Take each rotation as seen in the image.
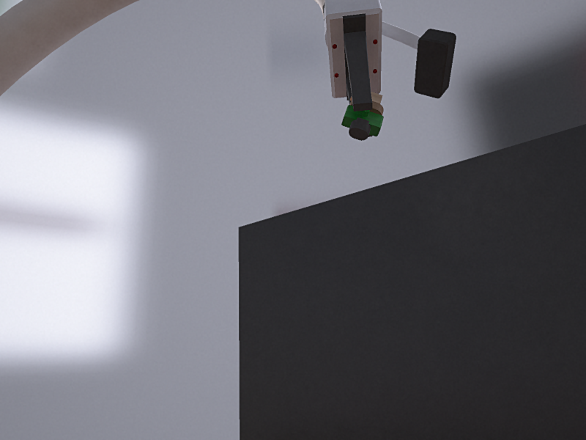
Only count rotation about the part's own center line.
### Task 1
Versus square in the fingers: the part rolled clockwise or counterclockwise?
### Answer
clockwise
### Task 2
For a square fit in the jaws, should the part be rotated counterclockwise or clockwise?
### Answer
counterclockwise
